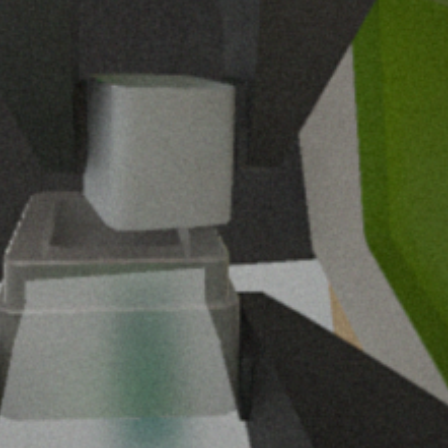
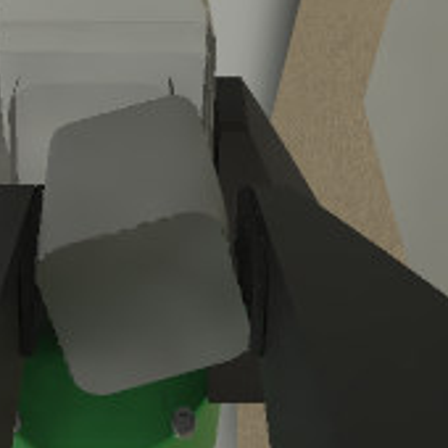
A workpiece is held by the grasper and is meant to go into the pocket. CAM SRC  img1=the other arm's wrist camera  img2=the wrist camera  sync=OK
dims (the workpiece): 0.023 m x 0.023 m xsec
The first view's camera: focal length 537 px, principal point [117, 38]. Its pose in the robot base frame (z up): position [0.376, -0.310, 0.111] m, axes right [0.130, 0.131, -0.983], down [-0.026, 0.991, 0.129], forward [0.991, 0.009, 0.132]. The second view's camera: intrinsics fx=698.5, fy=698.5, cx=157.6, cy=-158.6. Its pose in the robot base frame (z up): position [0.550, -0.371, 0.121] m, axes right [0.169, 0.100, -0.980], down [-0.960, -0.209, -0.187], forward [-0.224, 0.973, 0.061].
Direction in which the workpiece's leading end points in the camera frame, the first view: [-0.04, 1.00, 0.02]
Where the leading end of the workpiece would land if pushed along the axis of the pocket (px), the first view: [153, 219]
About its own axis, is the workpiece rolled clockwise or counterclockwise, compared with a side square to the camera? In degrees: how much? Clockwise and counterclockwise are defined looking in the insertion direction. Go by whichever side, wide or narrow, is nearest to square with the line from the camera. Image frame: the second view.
Counterclockwise, 12°
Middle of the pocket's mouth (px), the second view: [92, 156]
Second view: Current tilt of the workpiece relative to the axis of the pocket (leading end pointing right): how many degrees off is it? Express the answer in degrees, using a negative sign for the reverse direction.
-3
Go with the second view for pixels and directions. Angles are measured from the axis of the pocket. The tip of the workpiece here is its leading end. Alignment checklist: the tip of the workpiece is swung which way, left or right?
left
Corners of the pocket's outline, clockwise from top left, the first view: [53, 198], [174, 196], [193, 245], [38, 248]
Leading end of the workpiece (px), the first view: [153, 205]
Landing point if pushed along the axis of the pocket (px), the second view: [137, 160]
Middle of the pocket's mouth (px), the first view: [115, 219]
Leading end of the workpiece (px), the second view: [137, 172]
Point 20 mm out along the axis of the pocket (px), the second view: [80, 260]
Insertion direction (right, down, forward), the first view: [0.01, 1.00, 0.02]
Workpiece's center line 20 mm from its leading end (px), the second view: [144, 282]
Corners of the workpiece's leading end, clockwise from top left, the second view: [43, 129], [191, 88], [227, 212], [86, 251]
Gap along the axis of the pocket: 3 mm
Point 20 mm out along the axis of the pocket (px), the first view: [113, 113]
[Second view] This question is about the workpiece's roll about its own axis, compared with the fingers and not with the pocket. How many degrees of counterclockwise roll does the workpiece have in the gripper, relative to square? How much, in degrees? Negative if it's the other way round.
16
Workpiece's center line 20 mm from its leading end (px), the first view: [157, 99]
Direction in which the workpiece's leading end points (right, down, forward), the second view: [-0.07, -0.23, 0.97]
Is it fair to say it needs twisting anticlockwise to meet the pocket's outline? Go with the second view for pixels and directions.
No
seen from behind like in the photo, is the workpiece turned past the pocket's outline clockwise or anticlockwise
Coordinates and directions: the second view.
anticlockwise
